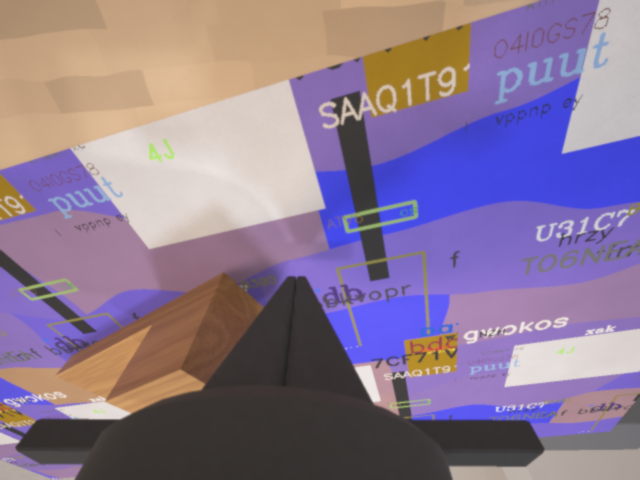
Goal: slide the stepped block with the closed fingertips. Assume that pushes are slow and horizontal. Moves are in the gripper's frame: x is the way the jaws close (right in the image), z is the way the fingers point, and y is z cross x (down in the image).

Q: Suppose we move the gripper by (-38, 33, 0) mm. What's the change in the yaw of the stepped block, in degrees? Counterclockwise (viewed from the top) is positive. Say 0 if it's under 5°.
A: 0

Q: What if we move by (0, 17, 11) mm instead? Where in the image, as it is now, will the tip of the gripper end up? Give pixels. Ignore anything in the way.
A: (301, 292)
